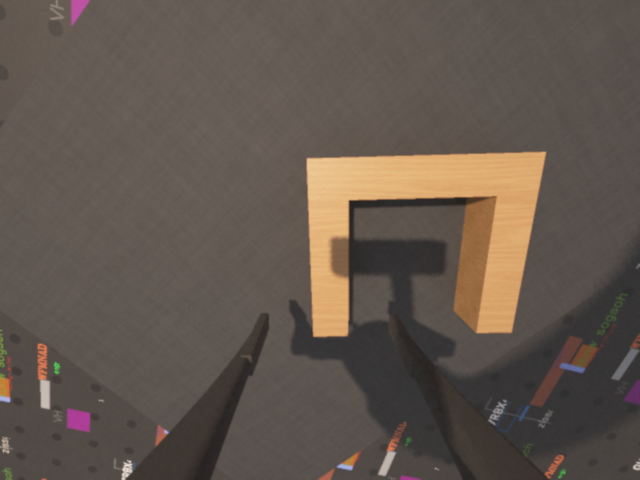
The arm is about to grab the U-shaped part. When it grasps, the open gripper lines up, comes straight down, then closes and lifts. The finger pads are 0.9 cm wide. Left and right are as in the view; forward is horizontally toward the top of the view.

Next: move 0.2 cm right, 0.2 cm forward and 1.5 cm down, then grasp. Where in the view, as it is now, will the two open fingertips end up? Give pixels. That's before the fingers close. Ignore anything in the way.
(276, 305) and (385, 307)

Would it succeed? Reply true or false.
false
